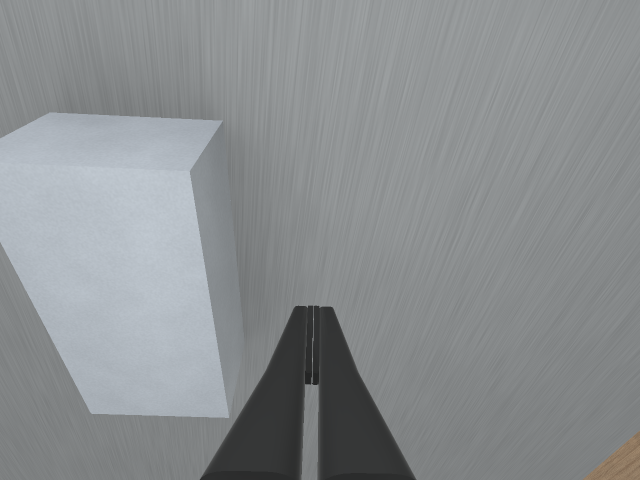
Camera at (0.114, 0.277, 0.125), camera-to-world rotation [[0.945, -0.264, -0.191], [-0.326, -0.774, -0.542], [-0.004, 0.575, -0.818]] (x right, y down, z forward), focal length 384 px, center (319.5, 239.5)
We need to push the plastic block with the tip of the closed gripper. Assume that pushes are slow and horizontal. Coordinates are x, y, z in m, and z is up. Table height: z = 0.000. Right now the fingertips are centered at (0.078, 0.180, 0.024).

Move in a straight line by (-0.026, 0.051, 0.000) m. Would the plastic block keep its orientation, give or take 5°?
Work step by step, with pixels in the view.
The push goes from (313, 311) to (179, 221).
In the view, it goes mostly left.
The center of mass is at (149, 282). Projected to the push's height, it's at (145, 291).
The push's line passes above the center of mass.
Pushing left, above the center of mass, turns it counterclockwise.
Answer: No.

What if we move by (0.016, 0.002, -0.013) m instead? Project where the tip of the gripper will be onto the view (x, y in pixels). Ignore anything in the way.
(352, 275)
